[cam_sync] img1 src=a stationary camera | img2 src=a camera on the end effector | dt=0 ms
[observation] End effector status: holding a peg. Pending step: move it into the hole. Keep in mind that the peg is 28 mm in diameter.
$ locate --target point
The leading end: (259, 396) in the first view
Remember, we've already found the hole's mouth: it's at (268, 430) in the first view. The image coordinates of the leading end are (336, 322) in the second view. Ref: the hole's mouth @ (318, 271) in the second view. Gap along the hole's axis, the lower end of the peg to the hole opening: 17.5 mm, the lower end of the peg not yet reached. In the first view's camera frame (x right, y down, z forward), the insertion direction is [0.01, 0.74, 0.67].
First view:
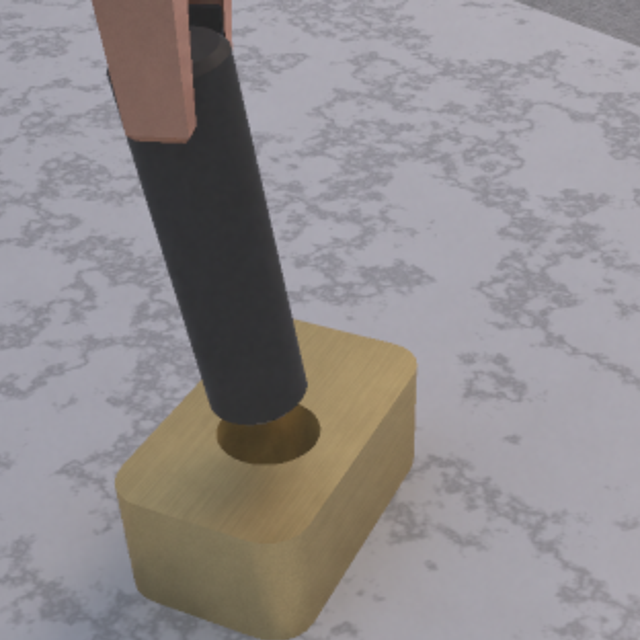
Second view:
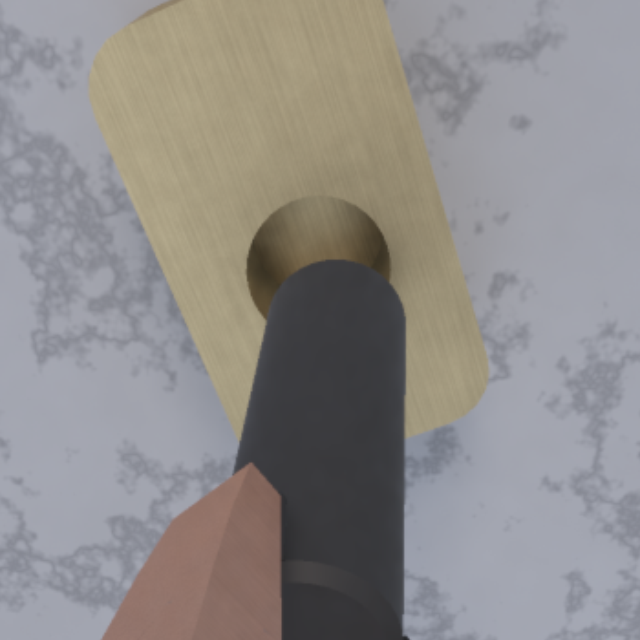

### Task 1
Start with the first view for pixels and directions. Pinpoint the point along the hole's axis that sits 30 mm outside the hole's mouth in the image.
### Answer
(261, 346)
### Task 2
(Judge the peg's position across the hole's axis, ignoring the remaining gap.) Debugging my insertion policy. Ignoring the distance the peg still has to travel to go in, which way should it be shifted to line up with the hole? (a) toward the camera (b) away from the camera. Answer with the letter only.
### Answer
b
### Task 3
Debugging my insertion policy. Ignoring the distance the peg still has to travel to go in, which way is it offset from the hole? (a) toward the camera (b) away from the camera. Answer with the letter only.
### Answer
a
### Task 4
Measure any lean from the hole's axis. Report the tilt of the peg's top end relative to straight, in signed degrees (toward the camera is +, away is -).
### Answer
+2°
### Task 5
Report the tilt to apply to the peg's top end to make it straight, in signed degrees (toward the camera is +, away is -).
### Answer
-2°
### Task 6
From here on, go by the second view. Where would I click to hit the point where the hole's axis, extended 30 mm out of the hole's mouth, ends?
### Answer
(318, 316)
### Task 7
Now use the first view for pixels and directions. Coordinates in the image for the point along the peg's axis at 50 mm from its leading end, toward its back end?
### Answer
(218, 243)
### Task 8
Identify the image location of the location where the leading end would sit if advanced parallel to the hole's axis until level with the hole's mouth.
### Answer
(263, 444)
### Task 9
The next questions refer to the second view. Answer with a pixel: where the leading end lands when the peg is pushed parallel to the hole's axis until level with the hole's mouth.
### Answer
(335, 296)
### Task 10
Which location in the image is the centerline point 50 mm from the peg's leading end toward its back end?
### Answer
(321, 455)
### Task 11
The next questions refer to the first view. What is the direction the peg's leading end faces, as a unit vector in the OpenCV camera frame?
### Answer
[0.15, 0.70, 0.70]
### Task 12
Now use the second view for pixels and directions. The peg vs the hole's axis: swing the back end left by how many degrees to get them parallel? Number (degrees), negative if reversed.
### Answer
-4
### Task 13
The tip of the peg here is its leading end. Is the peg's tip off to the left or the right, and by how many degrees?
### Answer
The right, 4°
